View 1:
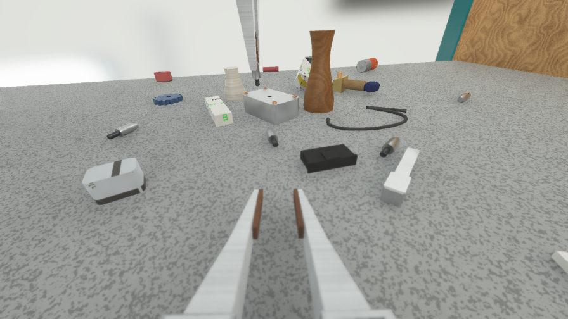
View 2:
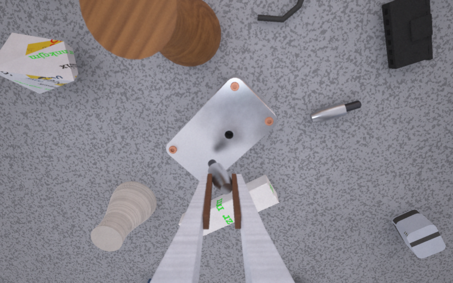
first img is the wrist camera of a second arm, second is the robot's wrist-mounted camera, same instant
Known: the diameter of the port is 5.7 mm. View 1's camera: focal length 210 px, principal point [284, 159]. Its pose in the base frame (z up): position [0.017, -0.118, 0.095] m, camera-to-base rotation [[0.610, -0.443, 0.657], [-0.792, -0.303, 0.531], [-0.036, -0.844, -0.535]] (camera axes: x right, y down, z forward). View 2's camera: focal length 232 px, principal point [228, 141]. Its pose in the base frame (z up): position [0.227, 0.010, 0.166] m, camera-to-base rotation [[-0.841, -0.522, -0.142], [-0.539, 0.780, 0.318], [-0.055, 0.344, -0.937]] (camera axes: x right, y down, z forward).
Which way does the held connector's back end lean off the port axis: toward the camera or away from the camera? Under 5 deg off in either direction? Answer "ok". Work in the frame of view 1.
Toward
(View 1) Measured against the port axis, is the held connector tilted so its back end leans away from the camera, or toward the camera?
Toward
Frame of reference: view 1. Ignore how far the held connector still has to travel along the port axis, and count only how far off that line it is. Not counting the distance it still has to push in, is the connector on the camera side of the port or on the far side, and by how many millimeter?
On the far side, 12.8 mm.
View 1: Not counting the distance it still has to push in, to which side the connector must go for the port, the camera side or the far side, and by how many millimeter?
To the camera side, 12.8 mm.
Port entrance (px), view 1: [269, 96]
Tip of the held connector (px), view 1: [257, 85]
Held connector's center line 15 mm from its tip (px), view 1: [256, 74]
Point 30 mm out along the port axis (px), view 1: [267, 70]
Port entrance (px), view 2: [229, 134]
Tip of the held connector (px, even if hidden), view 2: [211, 163]
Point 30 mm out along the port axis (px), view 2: [226, 152]
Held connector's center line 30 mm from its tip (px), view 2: [224, 186]
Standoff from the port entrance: 11.3 mm
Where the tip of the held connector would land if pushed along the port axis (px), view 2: [213, 155]
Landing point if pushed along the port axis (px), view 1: [258, 94]
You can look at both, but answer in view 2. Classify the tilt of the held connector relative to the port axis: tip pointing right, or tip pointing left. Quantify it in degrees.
Left, 19.0 deg
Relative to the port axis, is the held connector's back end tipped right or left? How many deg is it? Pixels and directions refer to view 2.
Right, 19.0 deg
